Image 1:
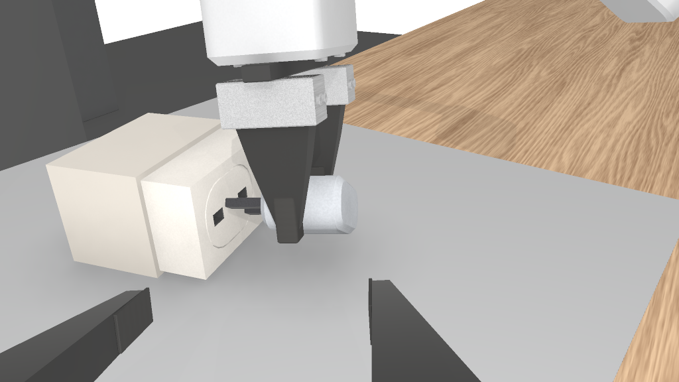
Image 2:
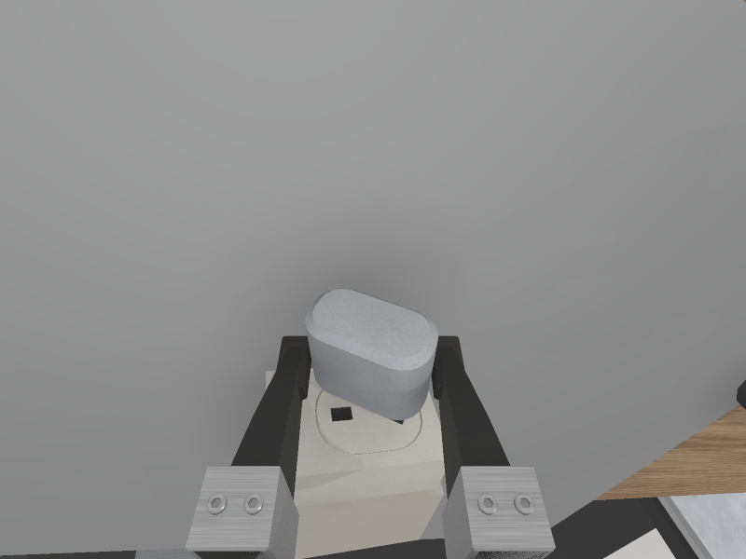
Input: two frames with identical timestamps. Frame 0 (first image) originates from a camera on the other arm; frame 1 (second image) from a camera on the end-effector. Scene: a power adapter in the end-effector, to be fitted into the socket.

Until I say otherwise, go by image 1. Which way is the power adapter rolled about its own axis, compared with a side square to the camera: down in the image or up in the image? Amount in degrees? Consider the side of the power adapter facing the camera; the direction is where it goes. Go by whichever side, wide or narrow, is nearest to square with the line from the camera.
up, 8 degrees
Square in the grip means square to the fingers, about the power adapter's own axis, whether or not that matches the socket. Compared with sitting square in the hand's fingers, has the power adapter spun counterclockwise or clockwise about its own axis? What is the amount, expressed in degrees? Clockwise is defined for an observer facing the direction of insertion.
clockwise, 25 degrees
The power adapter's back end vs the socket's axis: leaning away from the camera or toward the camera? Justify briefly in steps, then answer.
If it were straight, the power adapter would be seen about 61° from end-on
It's seen about 67° from end-on
Its back end leans 67 - 61 = 6° away from the camera, so its tip points toward the camera
So: away
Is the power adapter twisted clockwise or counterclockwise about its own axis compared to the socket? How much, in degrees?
clockwise, 35 degrees
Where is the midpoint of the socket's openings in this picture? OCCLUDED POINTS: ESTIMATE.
(231, 205)
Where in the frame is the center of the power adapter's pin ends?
(237, 206)
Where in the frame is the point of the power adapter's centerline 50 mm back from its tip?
(343, 205)
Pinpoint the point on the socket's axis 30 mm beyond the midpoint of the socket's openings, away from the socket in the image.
(290, 214)
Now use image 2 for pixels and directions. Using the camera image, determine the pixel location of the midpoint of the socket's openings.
(369, 411)
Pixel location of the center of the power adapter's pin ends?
(370, 406)
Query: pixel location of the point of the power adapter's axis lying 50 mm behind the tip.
(370, 326)
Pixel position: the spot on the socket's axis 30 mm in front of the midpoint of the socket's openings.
(381, 362)
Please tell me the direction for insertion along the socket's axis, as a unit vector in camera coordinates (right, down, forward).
[-0.14, 0.78, 0.61]
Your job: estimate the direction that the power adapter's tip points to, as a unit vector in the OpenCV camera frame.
[0.00, 0.72, 0.70]
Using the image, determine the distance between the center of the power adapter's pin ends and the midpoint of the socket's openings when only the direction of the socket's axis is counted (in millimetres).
3.5 mm
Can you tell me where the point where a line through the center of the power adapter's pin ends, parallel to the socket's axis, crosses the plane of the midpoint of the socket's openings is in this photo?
(369, 411)
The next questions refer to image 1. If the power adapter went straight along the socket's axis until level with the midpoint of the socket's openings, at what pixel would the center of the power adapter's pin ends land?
(230, 205)
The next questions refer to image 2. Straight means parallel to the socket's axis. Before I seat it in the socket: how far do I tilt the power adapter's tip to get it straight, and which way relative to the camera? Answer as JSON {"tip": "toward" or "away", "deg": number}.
{"tip": "toward", "deg": 8}
